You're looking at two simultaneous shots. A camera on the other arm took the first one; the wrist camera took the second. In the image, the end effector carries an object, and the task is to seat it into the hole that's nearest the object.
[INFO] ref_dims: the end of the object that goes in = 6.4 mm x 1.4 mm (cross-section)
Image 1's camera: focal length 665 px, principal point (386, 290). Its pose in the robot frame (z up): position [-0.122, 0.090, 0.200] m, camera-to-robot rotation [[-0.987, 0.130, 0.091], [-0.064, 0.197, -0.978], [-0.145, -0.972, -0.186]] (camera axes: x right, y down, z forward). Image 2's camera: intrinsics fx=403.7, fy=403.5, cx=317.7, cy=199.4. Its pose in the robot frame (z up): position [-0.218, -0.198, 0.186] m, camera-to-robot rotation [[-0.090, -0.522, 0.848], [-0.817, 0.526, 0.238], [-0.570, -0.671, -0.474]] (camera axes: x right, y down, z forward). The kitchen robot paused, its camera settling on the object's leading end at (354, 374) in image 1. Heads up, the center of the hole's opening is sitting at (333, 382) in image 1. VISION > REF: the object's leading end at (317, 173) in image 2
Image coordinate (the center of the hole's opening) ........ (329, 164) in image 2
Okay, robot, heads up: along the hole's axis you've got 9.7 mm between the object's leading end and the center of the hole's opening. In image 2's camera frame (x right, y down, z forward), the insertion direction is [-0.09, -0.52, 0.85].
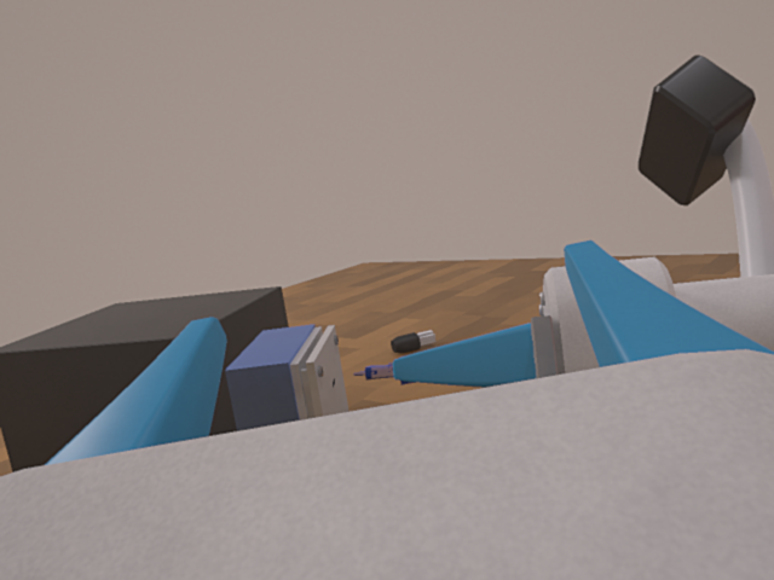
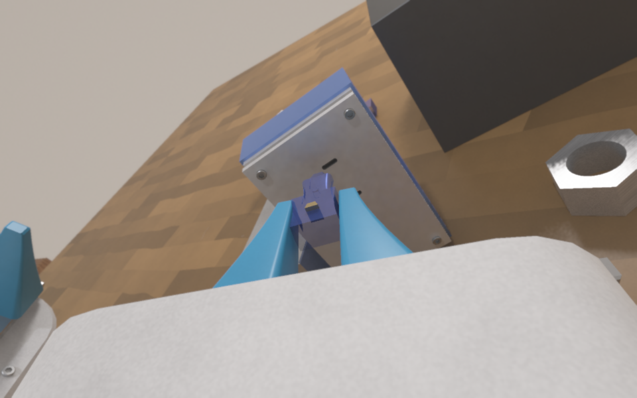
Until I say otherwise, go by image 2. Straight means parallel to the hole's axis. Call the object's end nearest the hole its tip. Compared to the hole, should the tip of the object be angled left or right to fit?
Left.
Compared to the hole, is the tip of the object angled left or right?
Right.
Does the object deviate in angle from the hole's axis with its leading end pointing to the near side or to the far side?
Near side
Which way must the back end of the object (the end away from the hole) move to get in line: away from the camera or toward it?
Toward it
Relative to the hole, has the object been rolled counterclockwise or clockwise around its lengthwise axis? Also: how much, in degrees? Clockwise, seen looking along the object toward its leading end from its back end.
15.0° clockwise
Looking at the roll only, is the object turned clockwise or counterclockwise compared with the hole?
Clockwise
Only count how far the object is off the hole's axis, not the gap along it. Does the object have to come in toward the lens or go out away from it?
out
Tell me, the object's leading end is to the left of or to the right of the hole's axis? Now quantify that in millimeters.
5.4 mm left
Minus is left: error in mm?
-5.4 mm
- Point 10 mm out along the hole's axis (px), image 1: (357, 379)
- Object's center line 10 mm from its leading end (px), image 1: (378, 372)
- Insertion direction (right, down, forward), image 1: [-0.99, 0.13, 0.09]
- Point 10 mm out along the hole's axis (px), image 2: (332, 175)
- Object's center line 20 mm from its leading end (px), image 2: (317, 204)
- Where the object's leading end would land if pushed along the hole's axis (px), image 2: (315, 162)
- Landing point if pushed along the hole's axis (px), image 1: (330, 376)
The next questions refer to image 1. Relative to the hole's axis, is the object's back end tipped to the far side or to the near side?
Near side
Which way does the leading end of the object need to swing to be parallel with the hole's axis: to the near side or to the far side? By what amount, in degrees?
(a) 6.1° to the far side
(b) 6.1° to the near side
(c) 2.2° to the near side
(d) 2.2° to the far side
b
